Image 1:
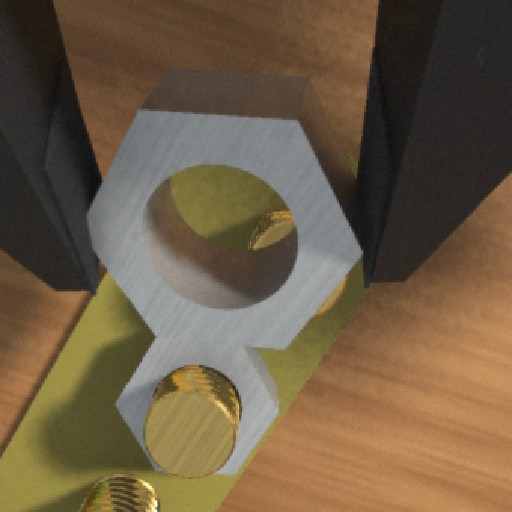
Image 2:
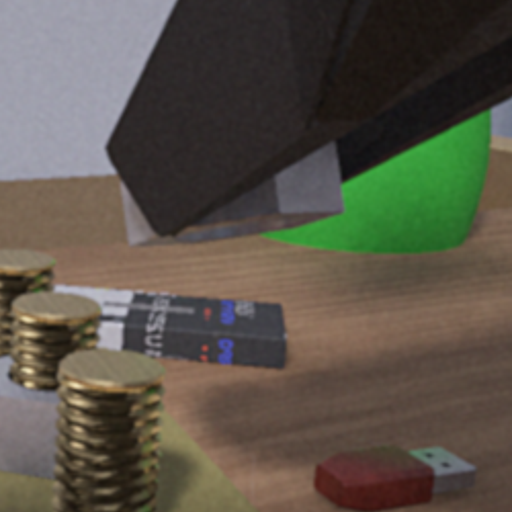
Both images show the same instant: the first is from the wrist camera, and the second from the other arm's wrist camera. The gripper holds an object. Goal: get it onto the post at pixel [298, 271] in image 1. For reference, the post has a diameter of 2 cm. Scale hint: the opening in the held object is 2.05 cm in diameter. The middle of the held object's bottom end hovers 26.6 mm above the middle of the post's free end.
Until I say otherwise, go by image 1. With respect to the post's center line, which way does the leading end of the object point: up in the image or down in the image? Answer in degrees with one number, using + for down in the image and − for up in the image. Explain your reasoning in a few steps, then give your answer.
Leading end at [238, 187]
10 mm back along its center line: [227, 217]
If it were straight, that would be at [235, 191]
The difference has a component of 26.2 px down in the image
At about 7.67 px/mm, that's 26.2 / 7.67 = 3.4 mm
Its rear end leans asin(3.4 / 10) = 20° that way, so its leading end points up in the image
=> -20

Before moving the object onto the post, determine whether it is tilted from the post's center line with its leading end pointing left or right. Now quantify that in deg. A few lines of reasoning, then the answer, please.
Leading end at [238, 187]
10 mm back along its center line: [227, 217]
If it were straight, that would be at [235, 191]
The difference has a component of 8.5 px left
At about 7.41 px/mm, that's 8.5 / 7.41 = 1.1 mm
Its rear end leans asin(1.1 / 10) = 6° that way, so its leading end points right
=> right, 6°

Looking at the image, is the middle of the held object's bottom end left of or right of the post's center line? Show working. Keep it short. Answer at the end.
Leading end at [238, 187], post at [298, 271]
Gap along the axis ≈ 26.6 mm
Pushed straight on, it lands at [244, 178]
Its miss has a component of 54.6 px left
Scale that way ≈ 5.4 px/mm
Offset = 54.6 / 5.4 = 10.1 mm
=> left

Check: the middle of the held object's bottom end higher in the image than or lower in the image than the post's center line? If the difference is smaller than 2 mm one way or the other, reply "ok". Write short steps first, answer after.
Leading end at [238, 187], post at [298, 271]
Gap along the axis ≈ 26.6 mm
Pushed straight on, it lands at [244, 178]
Its miss has a component of 93.3 px up in the image
Scale that way ≈ 5.53 px/mm
Offset = 93.3 / 5.53 = 16.9 mm
=> higher
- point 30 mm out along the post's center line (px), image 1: [306, 305]
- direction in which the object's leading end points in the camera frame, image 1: [0.13, -0.62, 0.77]
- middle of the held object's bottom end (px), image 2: [234, 231]
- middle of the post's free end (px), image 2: [112, 365]
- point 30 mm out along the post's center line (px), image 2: [121, 202]
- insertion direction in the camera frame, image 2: [-0.03, 0.96, 0.27]
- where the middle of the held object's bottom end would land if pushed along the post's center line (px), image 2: [221, 377]
